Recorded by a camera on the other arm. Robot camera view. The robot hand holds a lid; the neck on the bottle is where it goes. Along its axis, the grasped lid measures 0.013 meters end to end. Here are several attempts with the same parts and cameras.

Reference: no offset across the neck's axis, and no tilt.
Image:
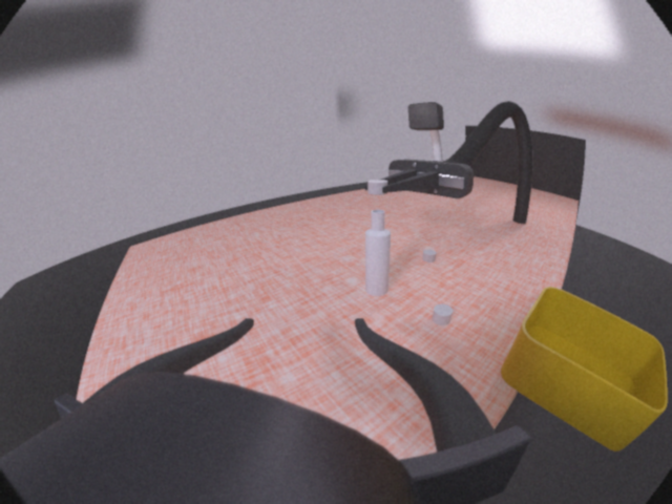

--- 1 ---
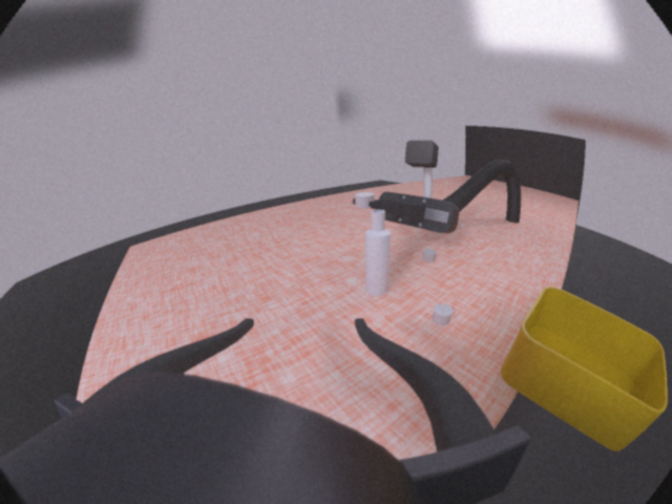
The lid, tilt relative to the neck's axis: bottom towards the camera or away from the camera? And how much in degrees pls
away, 2 degrees

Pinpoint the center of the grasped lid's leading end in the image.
x=365, y=205

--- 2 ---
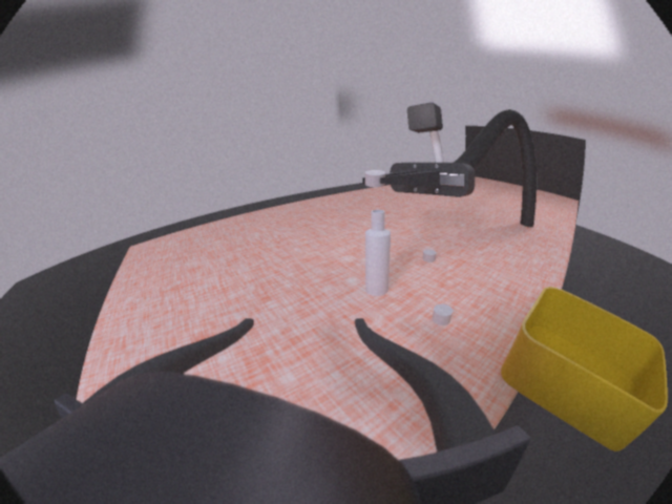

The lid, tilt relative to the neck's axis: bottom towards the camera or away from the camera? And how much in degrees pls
away, 9 degrees

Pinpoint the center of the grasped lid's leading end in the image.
x=375, y=184

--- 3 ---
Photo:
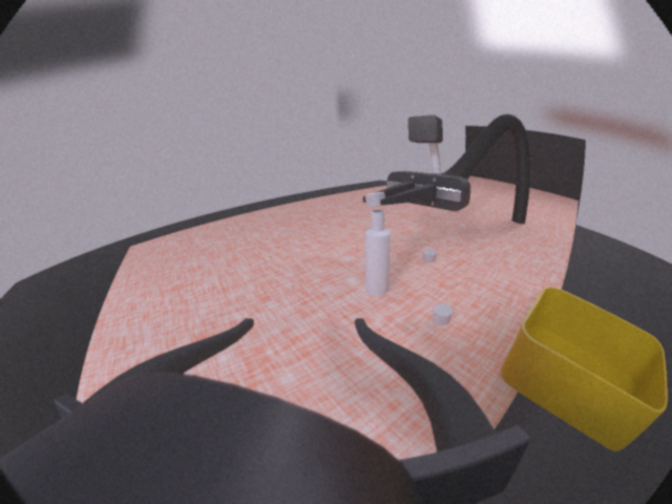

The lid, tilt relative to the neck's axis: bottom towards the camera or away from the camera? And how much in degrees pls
towards, 8 degrees

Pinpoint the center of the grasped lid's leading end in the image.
x=376, y=205

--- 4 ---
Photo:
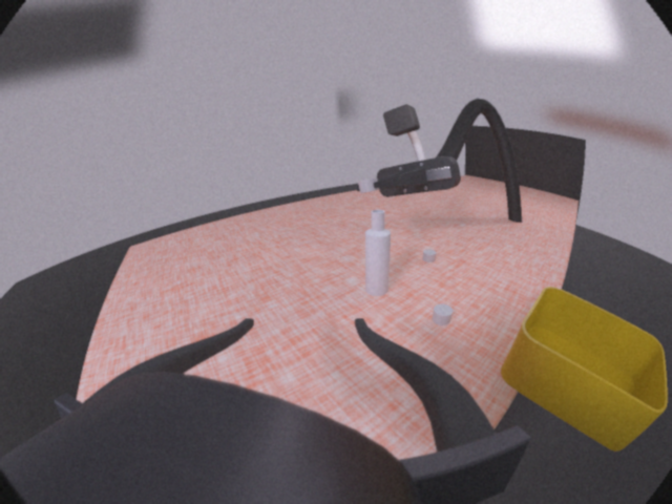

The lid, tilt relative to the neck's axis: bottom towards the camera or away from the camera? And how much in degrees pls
towards, 9 degrees

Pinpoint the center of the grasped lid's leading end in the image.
x=370, y=191

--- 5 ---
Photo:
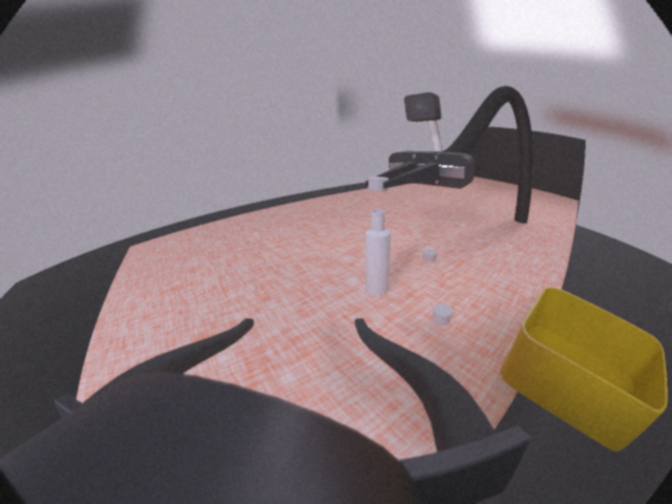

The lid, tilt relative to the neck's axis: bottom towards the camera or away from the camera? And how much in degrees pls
towards, 4 degrees

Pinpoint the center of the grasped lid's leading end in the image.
x=377, y=189

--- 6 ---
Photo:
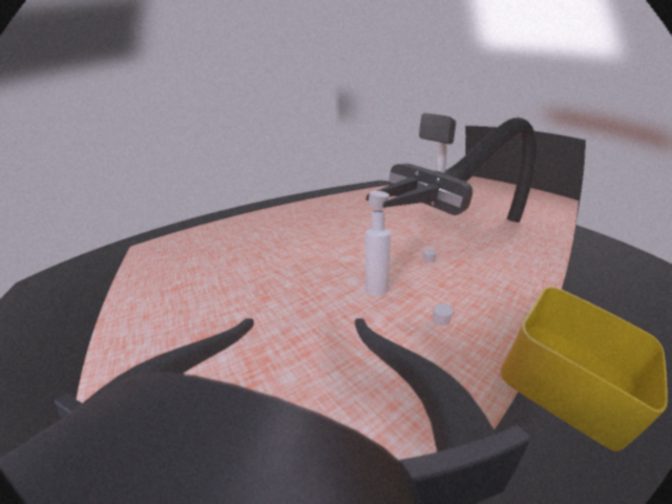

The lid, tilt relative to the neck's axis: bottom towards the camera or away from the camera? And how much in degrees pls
away, 6 degrees

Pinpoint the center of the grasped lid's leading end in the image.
x=377, y=205
